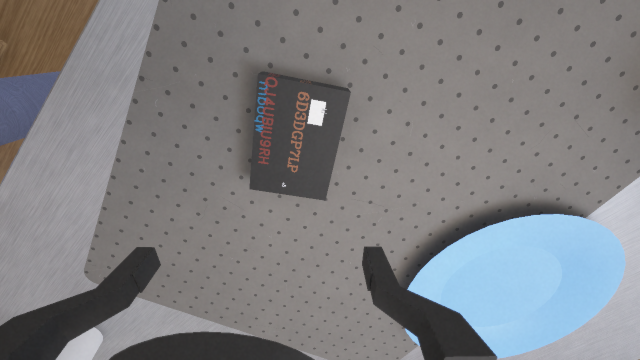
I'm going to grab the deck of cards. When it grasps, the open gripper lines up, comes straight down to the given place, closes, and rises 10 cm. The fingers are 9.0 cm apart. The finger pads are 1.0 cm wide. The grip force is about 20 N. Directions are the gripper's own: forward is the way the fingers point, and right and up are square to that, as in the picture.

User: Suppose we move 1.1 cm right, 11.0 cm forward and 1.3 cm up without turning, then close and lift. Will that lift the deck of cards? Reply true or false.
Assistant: true
